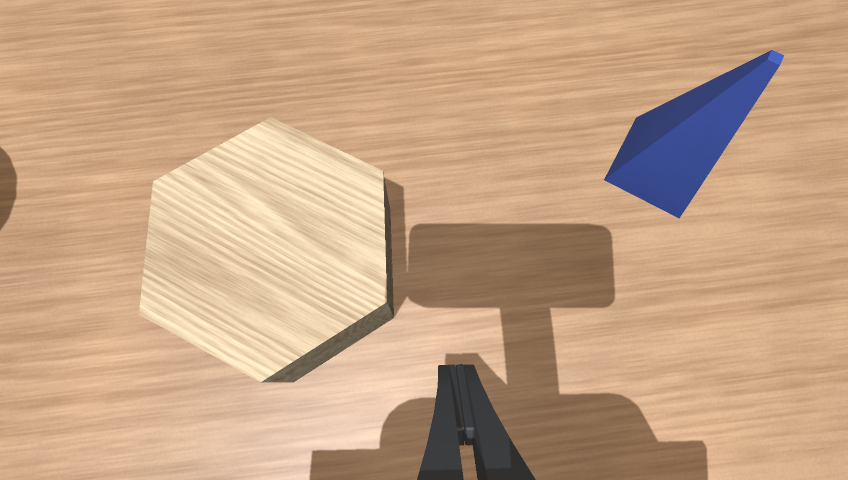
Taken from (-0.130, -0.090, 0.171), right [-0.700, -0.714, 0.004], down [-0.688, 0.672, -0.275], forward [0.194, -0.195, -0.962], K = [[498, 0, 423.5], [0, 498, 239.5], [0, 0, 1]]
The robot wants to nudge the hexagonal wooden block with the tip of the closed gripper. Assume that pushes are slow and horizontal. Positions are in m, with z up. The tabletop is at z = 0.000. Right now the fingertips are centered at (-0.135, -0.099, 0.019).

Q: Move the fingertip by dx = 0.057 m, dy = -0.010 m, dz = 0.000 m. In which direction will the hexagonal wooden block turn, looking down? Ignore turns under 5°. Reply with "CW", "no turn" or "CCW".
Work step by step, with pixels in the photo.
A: The push goes from (455, 371) to (351, 217).
In the photo, it goes mostly up.
The center of mass is at (282, 254).
The push's line passes right of the center of mass.
Pushing up, right of the center of mass, turns it counterclockwise.
Answer: CCW

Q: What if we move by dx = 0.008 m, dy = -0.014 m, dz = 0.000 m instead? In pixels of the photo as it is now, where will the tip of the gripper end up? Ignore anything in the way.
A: (468, 317)

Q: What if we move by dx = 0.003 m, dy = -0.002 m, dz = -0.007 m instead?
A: (450, 360)
